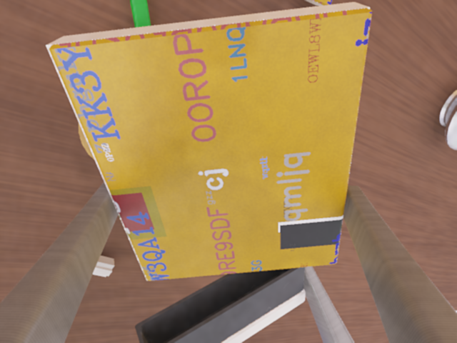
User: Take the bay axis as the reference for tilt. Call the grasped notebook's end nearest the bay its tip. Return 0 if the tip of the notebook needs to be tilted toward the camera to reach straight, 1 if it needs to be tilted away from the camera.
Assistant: 1
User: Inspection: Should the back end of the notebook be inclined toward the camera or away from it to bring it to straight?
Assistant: The back end should be inclined 3.6° toward the camera.
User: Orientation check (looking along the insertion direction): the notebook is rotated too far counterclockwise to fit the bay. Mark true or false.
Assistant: False
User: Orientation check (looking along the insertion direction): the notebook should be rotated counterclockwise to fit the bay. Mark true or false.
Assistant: True
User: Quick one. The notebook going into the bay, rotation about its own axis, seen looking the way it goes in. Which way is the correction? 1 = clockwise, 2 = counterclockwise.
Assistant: 2
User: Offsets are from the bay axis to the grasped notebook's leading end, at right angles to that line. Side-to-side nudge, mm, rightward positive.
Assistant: -9.9 mm
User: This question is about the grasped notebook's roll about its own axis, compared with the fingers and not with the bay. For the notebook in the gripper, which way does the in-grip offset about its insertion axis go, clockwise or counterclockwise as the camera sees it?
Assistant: counterclockwise
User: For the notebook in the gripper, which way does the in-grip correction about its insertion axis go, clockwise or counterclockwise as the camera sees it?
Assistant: clockwise
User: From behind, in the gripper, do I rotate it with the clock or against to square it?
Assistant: with
